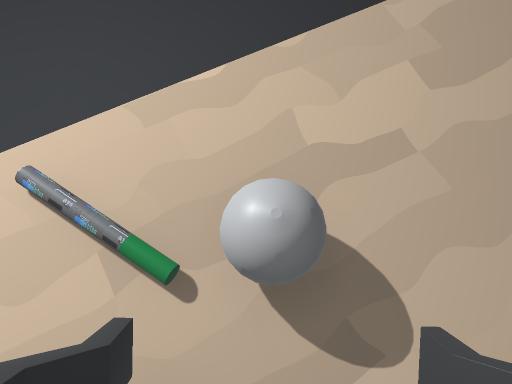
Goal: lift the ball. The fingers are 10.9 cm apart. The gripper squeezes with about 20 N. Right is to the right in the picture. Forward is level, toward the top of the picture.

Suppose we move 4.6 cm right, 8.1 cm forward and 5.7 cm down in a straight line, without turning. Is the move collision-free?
No
